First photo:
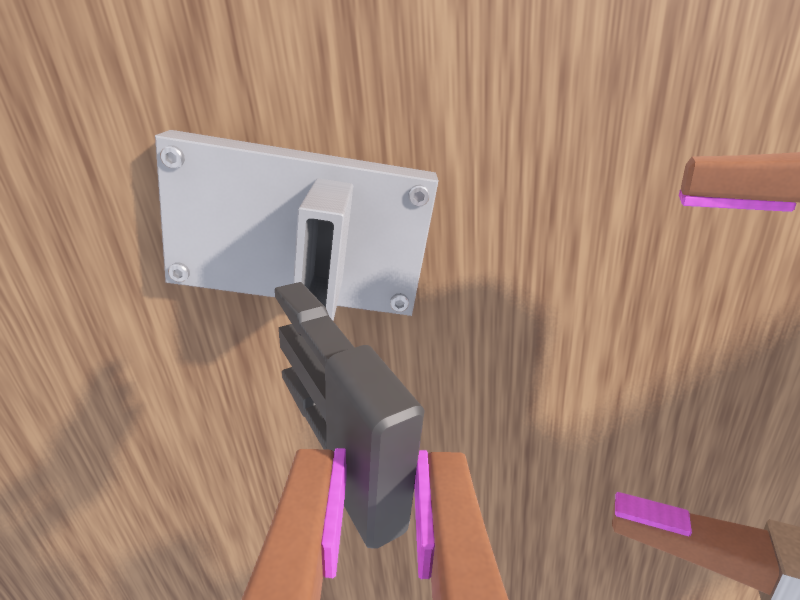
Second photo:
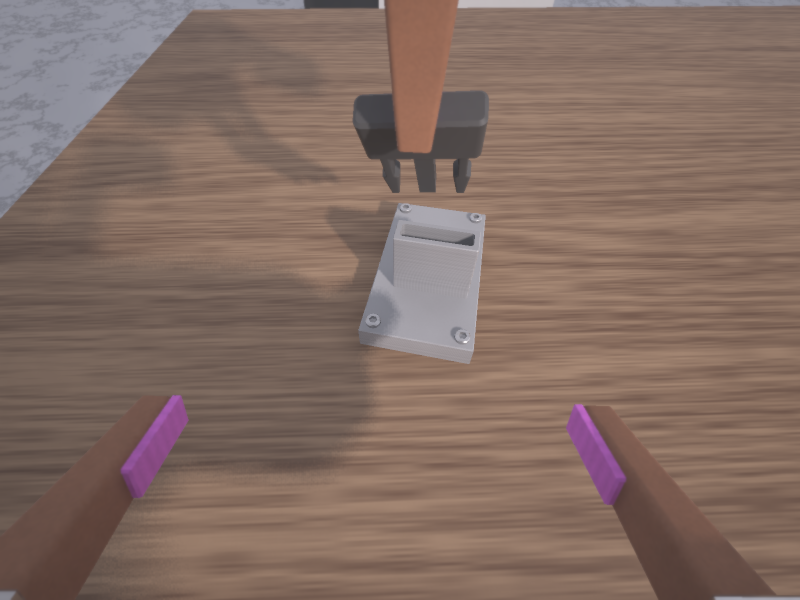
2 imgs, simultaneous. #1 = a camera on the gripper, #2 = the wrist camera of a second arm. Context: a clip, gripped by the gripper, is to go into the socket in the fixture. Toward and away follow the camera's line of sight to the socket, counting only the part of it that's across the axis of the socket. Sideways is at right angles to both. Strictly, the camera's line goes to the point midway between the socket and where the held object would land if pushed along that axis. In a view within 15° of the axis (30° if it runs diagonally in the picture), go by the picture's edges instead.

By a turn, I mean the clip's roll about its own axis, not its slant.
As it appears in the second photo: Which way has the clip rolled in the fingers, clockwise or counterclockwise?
Clockwise

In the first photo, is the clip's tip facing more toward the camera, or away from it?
Away

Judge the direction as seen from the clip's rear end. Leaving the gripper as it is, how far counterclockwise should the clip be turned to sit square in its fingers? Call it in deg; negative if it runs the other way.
1.7

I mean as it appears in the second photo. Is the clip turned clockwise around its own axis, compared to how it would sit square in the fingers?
Yes
